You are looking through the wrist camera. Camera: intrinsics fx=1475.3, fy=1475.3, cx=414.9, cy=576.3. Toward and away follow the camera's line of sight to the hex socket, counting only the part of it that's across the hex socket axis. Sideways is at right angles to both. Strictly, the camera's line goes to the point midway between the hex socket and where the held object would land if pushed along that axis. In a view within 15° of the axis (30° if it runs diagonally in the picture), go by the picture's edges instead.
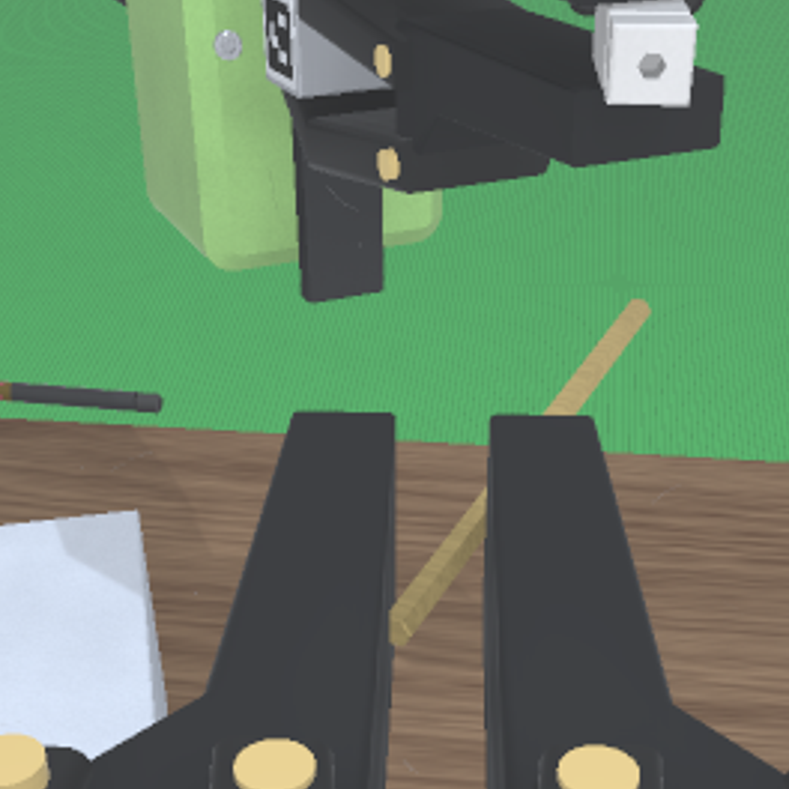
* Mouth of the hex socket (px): (652, 66)
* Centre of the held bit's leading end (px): (638, 309)
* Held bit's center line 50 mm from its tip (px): (477, 522)
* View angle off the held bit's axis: 27.5°
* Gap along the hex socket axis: 12 mm
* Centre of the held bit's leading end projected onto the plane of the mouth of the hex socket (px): (628, 269)
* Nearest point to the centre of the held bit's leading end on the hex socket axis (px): (664, 95)
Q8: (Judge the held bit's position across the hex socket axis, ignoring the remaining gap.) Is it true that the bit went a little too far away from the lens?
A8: Yes
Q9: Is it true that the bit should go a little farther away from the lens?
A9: No
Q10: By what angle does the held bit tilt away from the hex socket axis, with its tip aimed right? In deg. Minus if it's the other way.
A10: 21.0
